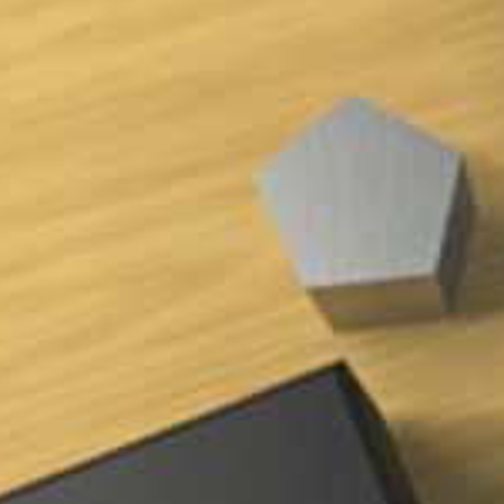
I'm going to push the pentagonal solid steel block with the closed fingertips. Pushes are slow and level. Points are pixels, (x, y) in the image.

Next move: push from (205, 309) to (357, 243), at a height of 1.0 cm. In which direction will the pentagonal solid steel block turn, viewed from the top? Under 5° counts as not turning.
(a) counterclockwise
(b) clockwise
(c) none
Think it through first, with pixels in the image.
In the image, it goes mostly right.
The center of mass is at (373, 223). Projected to the push's height, it's at (378, 234).
The push's line passes through the center of mass.
Pushing right, through the center of mass, slides it with almost no turn.
Answer: c
